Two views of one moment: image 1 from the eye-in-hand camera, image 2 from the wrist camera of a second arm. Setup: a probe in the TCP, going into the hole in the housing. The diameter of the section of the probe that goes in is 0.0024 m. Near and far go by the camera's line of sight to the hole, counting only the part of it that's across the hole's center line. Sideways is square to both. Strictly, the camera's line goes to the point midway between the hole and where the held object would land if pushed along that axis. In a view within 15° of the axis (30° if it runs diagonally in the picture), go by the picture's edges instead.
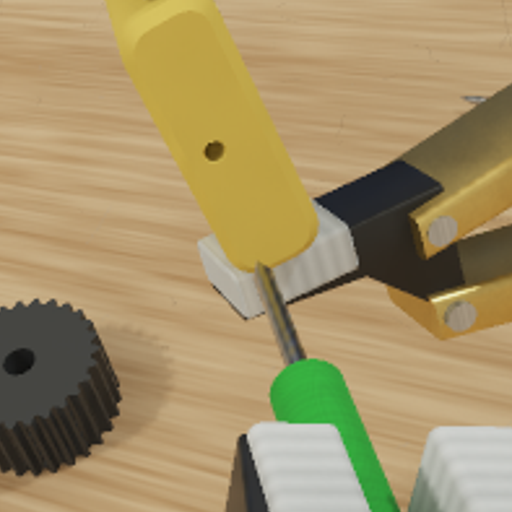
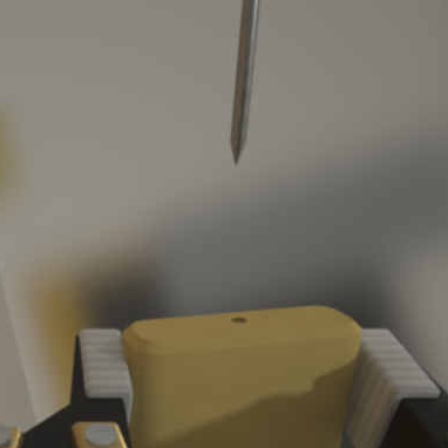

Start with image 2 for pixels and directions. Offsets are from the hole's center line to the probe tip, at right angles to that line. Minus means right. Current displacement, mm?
2.8 mm
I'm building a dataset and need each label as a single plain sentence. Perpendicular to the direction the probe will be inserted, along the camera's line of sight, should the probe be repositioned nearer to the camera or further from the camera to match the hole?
It should be repositioned further from the camera.
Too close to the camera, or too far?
Too close.
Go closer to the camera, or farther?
Farther.
